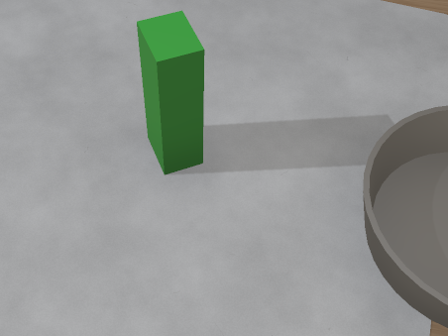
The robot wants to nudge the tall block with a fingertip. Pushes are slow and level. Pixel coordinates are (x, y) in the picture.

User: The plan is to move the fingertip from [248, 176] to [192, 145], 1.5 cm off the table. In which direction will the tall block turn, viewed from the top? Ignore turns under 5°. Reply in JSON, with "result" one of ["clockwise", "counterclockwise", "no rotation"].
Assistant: {"result": "no rotation"}
